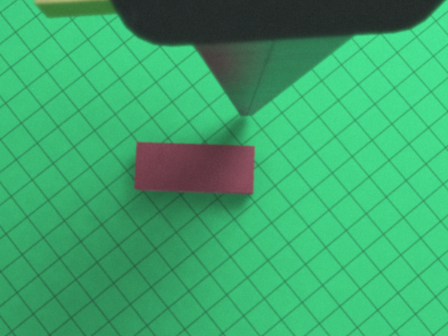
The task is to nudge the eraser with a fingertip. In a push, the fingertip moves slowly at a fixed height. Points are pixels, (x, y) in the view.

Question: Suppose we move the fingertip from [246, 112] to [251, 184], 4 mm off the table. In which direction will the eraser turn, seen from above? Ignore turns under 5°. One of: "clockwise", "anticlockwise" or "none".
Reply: clockwise
